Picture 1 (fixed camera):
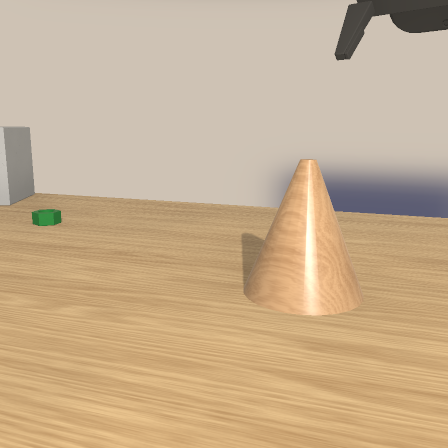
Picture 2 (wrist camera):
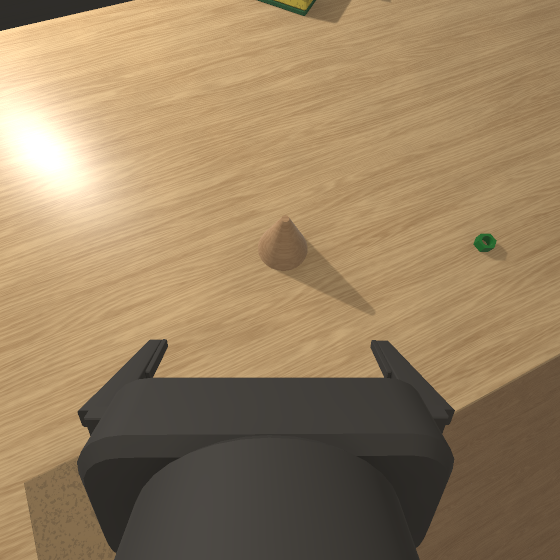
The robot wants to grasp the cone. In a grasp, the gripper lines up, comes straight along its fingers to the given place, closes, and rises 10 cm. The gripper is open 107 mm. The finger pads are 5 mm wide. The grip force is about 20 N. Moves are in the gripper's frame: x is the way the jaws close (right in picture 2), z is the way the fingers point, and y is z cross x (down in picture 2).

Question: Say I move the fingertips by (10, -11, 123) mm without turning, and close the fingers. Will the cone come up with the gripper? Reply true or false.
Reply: false
